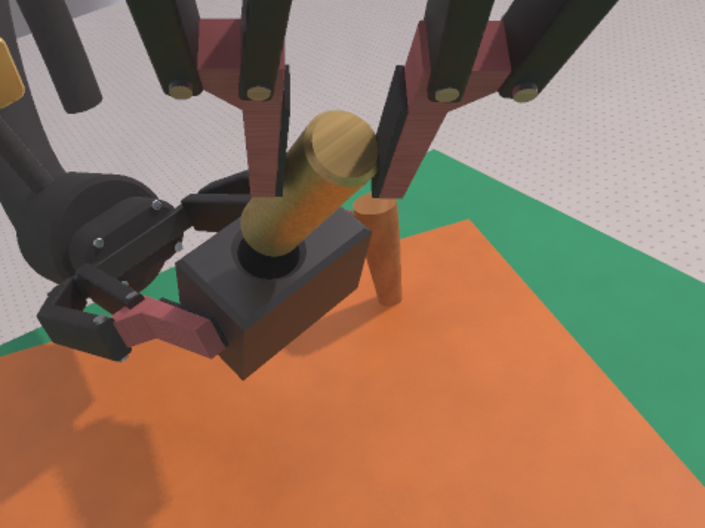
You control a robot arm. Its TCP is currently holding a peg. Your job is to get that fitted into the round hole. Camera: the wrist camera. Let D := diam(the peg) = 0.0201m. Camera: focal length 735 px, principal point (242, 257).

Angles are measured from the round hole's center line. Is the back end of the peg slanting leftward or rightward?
It slants rightward.

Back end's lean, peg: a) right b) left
a

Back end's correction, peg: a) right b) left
b

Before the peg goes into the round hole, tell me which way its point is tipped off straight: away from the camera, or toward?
Away
